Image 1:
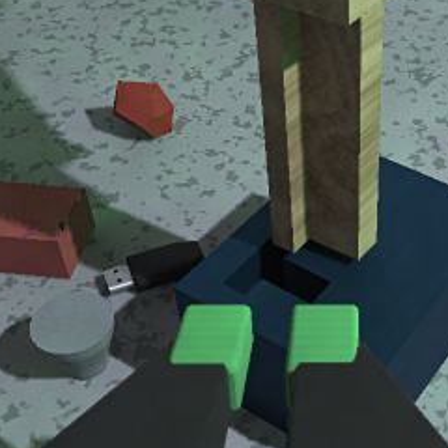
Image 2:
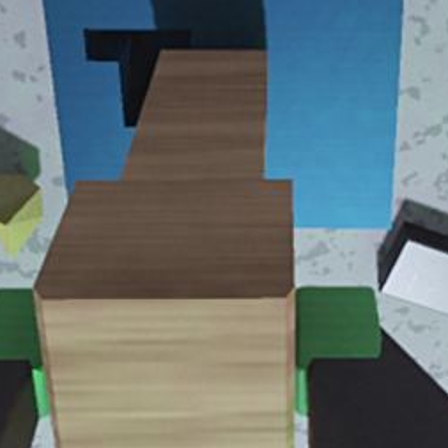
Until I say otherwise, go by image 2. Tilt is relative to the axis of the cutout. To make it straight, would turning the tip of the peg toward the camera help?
Yes

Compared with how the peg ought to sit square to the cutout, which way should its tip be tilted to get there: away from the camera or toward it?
Toward it

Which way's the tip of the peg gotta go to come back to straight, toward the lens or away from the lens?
Toward

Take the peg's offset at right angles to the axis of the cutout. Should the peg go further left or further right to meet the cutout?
left

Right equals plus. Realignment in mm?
-14.5 mm

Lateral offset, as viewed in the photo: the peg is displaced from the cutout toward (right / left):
Right
